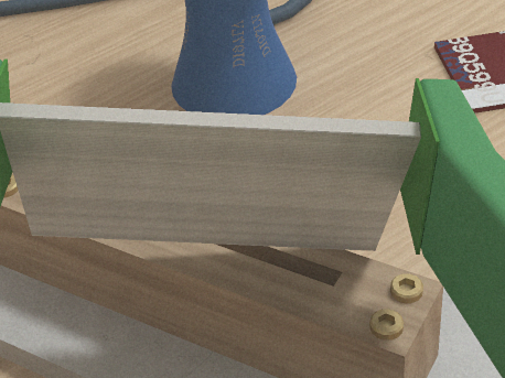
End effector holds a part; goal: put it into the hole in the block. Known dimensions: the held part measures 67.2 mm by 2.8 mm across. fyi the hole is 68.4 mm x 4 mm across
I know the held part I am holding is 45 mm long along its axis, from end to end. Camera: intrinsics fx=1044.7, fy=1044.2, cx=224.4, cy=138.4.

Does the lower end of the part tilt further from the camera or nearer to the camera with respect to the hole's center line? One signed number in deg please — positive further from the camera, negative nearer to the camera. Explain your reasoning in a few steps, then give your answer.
Lower end at (204, 237)
30 mm back along its center line: (207, 165)
If it were straight, that would be at (188, 118)
The difference has a component of 39.5 px nearer to the camera
At about 3.68 px/mm, that's 39.5 / 3.68 = 10.7 mm
Its upper end leans asin(10.7 / 30) = 21° that way, so its lower end points further from the camera
Answer: 21
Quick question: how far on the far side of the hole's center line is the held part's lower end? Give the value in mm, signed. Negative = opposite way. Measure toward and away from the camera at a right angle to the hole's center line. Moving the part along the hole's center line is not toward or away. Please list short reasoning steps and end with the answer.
Lower end at (204, 237), hole at (186, 225)
Gap along the axis ≈ 4.8 mm
Pushed straight in, it lands at (206, 254)
Its miss has a component of 30.9 px nearer to the camera
Scale that way ≈ 3.52 px/mm
Offset = 30.9 / 3.52 = 8.8 mm
Answer: -8.8
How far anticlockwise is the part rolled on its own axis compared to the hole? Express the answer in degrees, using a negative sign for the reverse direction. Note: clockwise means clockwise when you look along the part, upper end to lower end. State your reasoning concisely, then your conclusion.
Across its lower end, its midline runs from (33, 229) to (374, 244)
Matched to the hole, that would run from (61, 161) to (357, 318)
So it's rolled about 27° anticlockwise
Answer: 27
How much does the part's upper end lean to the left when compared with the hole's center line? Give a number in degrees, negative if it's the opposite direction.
-4
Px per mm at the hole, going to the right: 4.9
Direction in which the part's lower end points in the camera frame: [-0.04, 0.49, 0.87]
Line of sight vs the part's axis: 24°
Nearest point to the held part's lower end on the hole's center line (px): (183, 209)
